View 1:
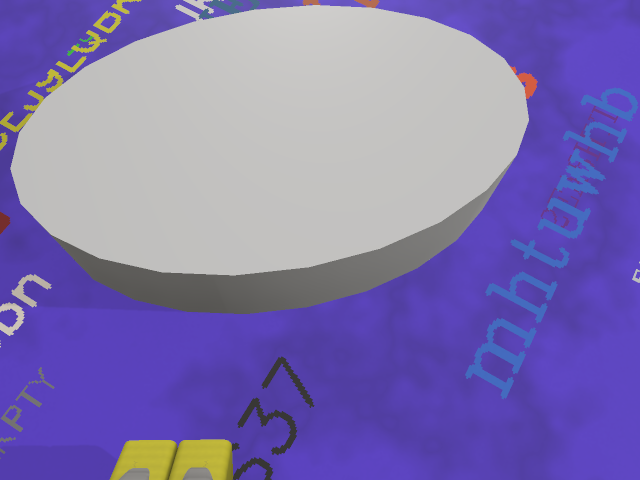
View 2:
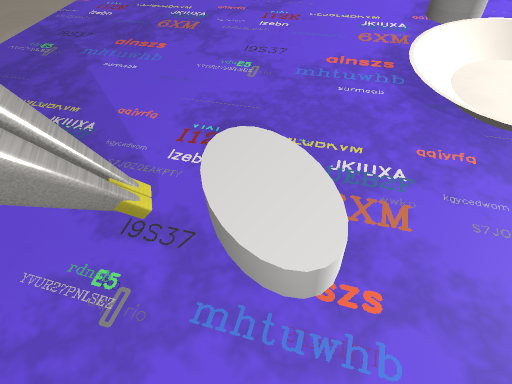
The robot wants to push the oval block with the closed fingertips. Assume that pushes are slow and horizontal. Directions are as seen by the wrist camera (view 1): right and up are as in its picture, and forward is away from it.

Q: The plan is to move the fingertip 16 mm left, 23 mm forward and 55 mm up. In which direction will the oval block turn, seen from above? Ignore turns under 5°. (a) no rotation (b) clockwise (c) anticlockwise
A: b
